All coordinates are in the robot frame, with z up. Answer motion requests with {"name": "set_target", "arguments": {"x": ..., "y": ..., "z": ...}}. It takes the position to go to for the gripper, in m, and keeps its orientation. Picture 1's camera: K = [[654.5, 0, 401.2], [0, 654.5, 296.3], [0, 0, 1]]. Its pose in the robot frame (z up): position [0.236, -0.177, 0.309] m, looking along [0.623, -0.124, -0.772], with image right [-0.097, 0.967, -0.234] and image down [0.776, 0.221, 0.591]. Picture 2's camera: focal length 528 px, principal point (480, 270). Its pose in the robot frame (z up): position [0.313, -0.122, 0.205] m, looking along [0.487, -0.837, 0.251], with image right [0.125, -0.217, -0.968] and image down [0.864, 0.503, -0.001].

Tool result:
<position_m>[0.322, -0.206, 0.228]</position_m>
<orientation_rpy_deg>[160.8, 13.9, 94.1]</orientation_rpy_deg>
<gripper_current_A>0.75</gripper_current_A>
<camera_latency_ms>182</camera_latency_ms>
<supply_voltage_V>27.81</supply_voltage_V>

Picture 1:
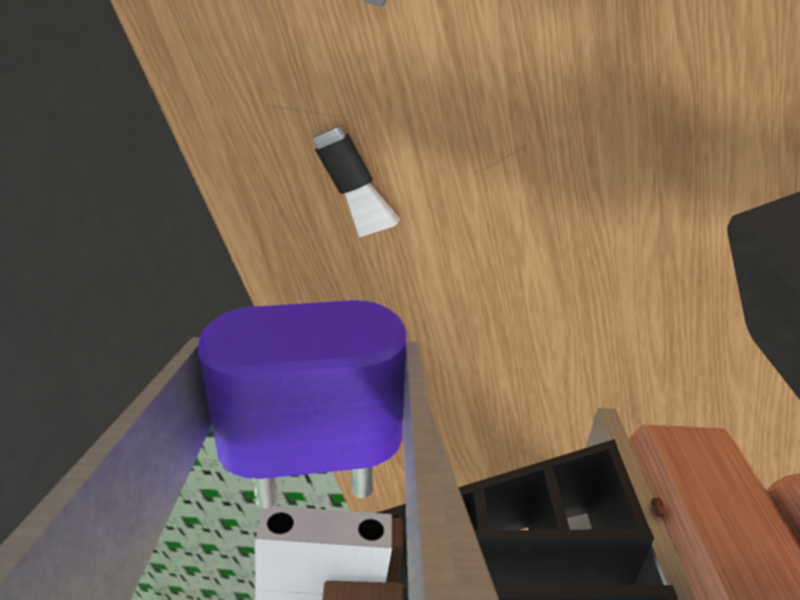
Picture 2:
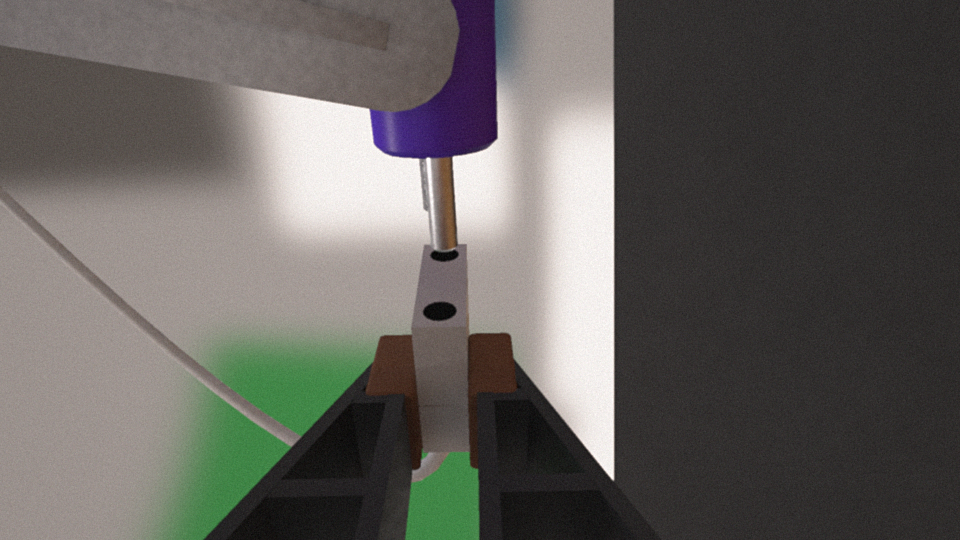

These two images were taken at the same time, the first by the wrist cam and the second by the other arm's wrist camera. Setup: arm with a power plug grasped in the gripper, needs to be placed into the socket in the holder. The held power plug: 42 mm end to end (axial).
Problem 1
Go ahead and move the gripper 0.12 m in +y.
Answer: {"name": "set_target", "arguments": {"x": 0.322, "y": -0.086, "z": 0.228}}
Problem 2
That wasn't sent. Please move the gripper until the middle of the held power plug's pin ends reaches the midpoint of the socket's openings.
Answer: {"name": "set_target", "arguments": {"x": 0.331, "y": -0.203, "z": 0.228}}
